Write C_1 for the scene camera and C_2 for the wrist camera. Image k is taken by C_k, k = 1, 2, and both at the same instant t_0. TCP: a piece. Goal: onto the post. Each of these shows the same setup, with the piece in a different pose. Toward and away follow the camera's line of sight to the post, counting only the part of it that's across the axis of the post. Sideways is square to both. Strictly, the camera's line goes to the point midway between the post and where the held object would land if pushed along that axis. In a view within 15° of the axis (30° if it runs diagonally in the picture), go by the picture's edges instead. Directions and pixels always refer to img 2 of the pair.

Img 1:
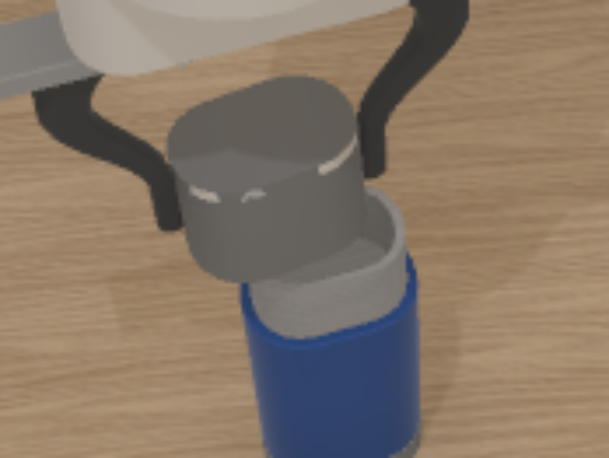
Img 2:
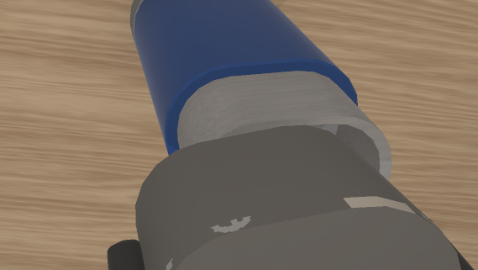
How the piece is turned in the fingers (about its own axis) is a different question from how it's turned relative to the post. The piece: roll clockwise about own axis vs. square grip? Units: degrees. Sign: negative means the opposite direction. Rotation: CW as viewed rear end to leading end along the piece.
-7.0

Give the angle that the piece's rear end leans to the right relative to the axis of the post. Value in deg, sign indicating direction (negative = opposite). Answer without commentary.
3.1

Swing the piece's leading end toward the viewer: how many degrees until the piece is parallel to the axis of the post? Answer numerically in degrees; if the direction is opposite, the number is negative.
7.2

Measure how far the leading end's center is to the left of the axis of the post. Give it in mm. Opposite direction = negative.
10.3
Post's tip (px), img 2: [293, 178]
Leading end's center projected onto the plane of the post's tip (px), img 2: [238, 181]
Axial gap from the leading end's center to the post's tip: 9.4 mm

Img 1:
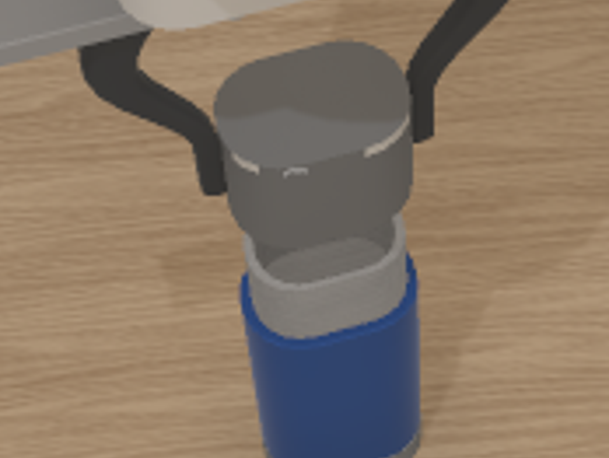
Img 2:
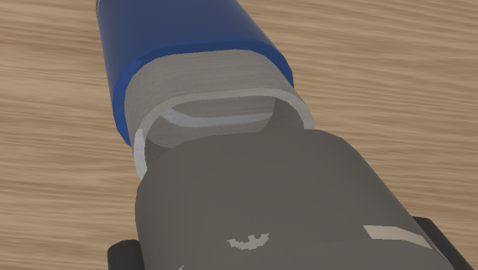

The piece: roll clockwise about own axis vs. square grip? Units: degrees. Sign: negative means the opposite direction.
0.0

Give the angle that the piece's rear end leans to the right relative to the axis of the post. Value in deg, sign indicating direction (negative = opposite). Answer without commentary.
0.0

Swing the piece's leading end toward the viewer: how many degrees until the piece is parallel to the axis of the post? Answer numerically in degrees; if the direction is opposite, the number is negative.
0.0

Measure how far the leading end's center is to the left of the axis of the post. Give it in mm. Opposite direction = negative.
0.0
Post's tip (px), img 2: [224, 147]
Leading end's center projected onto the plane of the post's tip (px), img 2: [224, 147]
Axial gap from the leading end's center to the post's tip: 20.5 mm

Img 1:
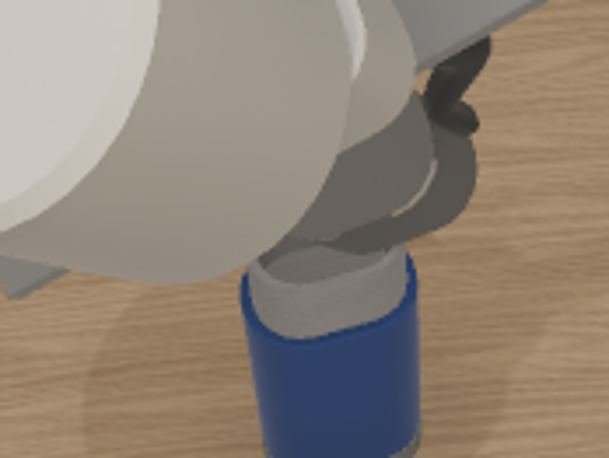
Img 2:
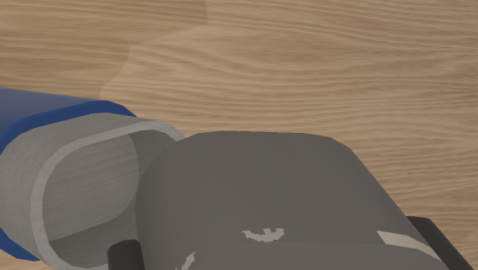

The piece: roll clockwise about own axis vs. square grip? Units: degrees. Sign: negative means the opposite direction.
7.5

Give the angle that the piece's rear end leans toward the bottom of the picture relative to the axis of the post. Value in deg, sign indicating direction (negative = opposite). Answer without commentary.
30.9

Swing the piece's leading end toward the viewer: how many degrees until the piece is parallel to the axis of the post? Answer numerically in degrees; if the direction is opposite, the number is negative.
16.4

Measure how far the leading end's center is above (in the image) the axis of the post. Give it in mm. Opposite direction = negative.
6.6
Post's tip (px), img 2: [121, 196]
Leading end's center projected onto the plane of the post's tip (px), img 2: [187, 185]
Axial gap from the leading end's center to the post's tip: 19.4 mm
